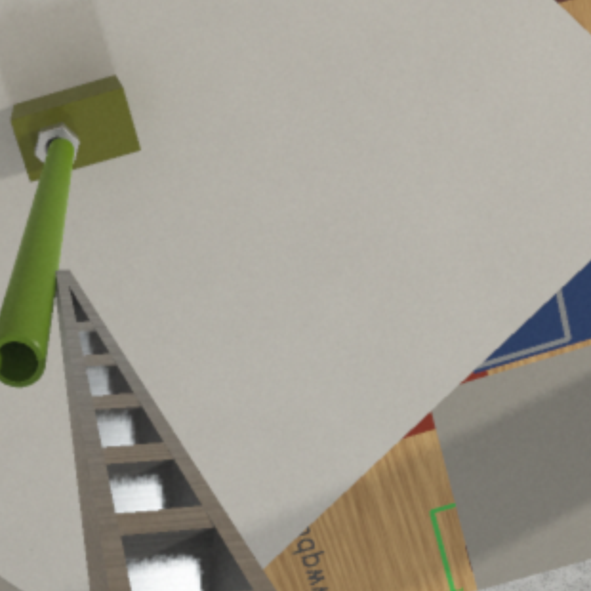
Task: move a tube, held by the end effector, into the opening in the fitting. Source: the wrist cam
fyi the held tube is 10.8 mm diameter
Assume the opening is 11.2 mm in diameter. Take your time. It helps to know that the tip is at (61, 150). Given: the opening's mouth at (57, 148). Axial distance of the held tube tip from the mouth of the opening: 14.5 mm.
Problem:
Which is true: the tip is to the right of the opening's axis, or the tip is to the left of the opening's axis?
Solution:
right
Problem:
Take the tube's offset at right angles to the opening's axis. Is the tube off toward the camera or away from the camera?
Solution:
toward the camera
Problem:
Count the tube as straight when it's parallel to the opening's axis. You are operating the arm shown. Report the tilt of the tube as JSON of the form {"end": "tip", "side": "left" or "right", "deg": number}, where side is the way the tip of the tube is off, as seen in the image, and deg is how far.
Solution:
{"end": "tip", "side": "right", "deg": 6}
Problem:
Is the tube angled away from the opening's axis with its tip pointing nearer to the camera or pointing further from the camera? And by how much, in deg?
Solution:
3° further
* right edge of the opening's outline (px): (69, 147)
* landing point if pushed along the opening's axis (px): (60, 138)
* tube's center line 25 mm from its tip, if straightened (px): (63, 175)
